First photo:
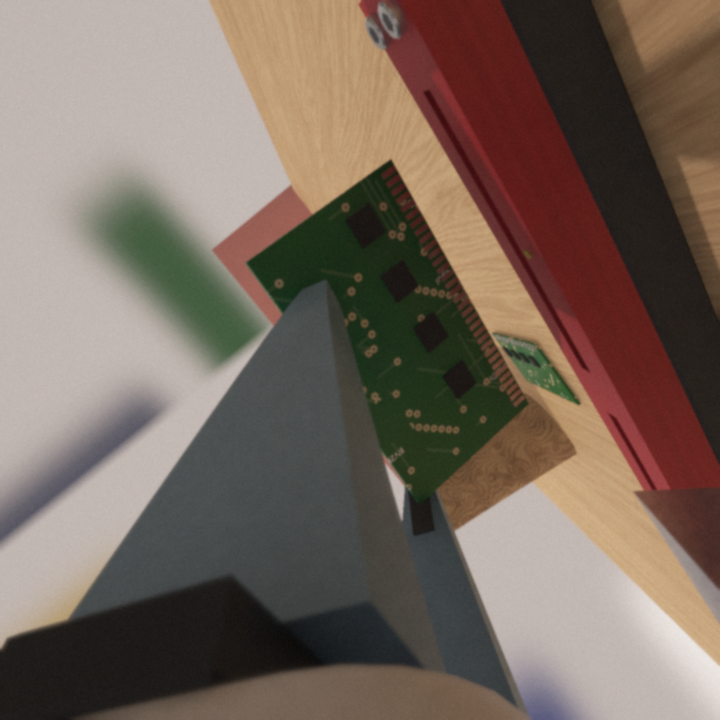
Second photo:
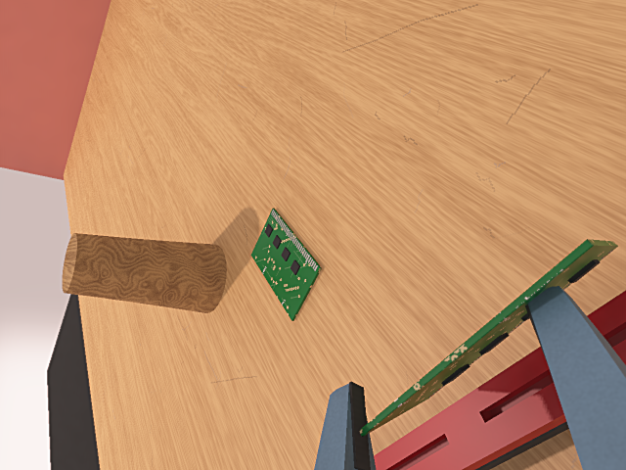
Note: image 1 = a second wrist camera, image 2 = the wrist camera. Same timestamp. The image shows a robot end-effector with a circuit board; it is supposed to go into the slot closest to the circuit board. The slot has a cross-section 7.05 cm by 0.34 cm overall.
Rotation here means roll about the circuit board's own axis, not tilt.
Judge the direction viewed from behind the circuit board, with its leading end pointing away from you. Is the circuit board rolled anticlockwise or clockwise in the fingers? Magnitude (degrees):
Anticlockwise, 13°
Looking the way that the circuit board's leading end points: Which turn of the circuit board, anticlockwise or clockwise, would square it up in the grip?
Clockwise
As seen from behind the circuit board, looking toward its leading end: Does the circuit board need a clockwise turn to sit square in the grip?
Yes
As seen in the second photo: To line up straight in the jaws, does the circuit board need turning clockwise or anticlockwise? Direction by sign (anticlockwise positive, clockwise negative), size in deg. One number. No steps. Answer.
-13
